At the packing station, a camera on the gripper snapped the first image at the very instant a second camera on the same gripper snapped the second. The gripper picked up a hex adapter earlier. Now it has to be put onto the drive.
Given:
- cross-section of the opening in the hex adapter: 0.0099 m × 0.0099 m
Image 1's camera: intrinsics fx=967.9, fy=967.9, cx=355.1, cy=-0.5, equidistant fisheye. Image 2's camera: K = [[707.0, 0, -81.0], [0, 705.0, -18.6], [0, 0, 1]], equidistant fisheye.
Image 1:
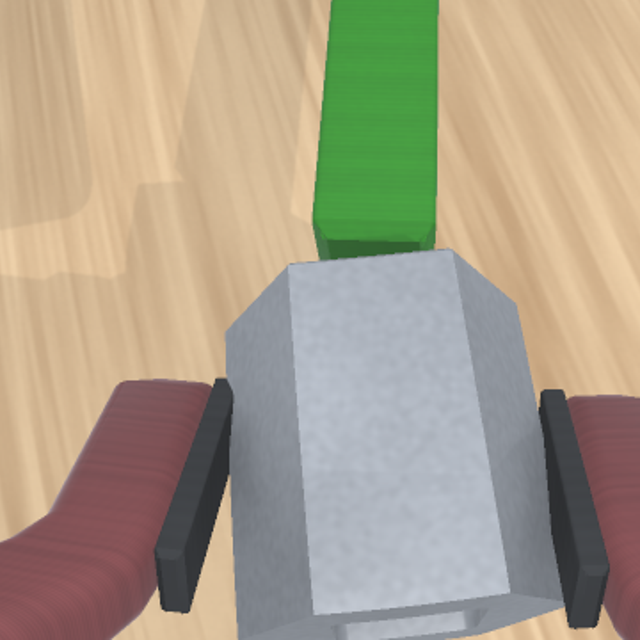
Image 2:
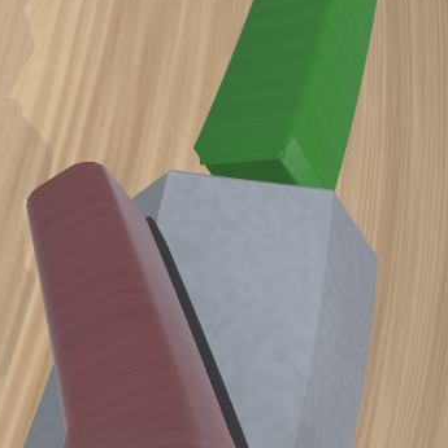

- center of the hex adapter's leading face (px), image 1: [371, 316]
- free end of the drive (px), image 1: [374, 258]
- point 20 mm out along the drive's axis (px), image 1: [360, 509]
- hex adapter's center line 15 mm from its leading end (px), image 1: [393, 502]
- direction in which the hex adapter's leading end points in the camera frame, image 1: [-0.09, -0.70, 0.71]
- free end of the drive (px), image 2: [258, 189]
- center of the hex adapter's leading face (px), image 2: [239, 239]
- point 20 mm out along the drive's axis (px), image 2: [158, 415]
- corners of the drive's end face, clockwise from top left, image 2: [198, 161], [282, 154], [317, 215], [237, 217]
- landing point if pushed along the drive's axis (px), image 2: [259, 188]
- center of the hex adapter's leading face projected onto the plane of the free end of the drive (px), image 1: [374, 258]

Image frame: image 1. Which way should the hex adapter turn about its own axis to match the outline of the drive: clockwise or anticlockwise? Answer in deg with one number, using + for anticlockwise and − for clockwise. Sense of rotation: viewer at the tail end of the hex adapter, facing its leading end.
1

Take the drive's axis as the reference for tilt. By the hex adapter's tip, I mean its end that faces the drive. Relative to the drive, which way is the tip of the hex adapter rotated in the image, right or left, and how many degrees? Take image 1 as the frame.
Left, 9 degrees

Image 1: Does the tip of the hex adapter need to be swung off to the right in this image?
Yes.

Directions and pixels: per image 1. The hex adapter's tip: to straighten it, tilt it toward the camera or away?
Toward, by 7°.

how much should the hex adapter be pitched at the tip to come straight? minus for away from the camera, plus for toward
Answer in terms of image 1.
+7°

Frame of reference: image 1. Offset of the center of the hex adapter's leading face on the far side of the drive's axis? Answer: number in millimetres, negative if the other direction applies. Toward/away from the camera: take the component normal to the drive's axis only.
0
